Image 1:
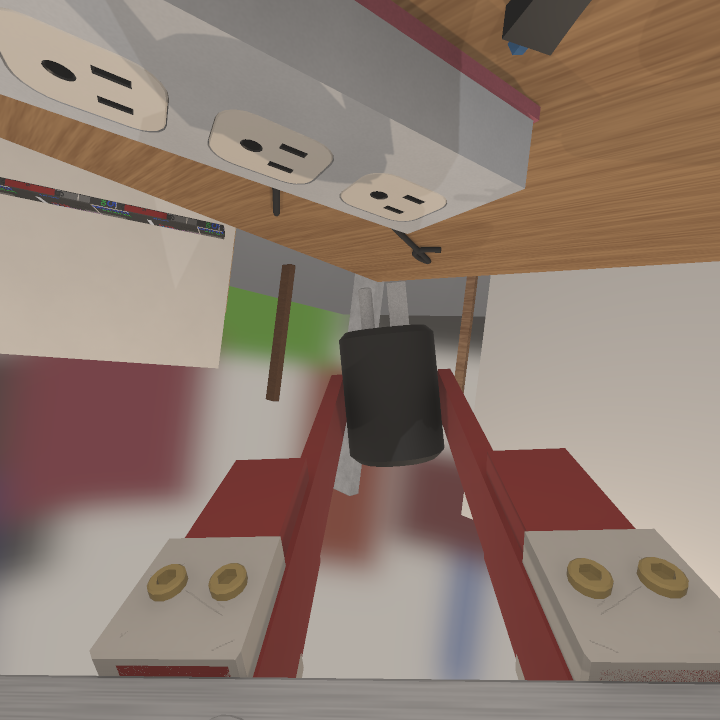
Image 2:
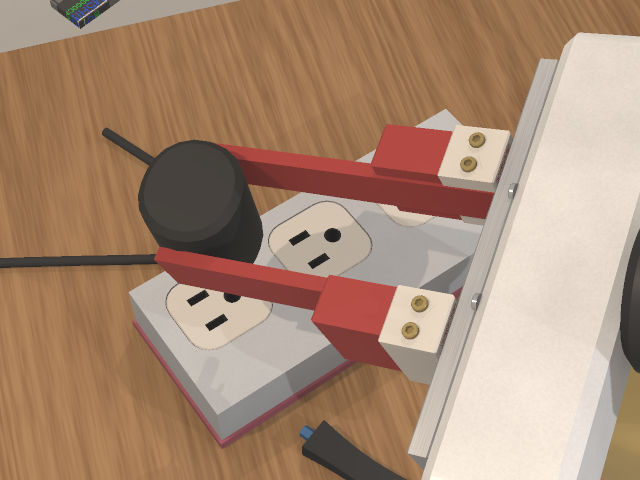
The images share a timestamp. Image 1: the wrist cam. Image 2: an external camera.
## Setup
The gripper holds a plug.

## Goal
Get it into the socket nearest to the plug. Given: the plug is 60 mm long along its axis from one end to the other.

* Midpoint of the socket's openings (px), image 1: (392, 200)
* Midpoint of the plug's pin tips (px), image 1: (381, 286)
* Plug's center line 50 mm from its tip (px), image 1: (394, 426)
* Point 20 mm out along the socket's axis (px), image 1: (385, 254)
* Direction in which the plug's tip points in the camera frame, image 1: [-0.10, -1.00, 0.00]
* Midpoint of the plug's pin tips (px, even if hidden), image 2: (224, 258)
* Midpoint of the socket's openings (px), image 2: (219, 303)
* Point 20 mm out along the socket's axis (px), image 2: (214, 274)
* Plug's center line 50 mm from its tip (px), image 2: (196, 200)
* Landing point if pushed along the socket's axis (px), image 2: (230, 306)
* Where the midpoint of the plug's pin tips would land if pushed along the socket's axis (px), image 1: (392, 195)
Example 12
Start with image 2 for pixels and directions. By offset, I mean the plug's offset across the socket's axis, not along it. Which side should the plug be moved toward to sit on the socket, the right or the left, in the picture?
left
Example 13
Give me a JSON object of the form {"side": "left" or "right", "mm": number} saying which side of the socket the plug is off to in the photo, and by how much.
{"side": "right", "mm": 4}
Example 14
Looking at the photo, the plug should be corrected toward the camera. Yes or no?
No
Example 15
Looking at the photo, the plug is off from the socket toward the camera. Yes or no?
Yes
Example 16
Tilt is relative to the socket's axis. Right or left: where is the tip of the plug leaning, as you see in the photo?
right
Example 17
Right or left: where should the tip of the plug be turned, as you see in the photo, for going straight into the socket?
left
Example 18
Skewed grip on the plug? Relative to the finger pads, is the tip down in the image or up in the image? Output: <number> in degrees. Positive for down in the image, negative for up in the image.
-2
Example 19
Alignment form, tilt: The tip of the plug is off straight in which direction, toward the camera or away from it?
The tip is off straight by 10° away from the camera.
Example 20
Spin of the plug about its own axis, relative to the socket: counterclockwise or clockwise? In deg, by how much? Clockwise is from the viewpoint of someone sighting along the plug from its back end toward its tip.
Counterclockwise, 34°
